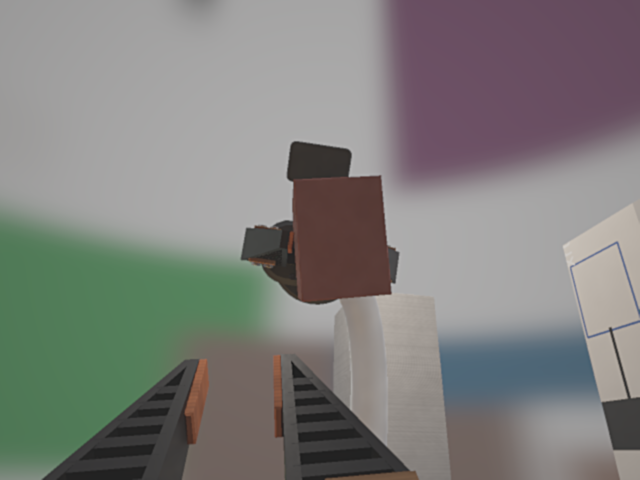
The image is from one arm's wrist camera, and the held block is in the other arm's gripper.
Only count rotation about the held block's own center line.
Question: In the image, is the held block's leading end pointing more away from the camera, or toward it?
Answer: toward
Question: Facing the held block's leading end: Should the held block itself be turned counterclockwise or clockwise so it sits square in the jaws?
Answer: clockwise
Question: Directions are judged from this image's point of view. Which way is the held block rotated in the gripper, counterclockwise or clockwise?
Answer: counterclockwise
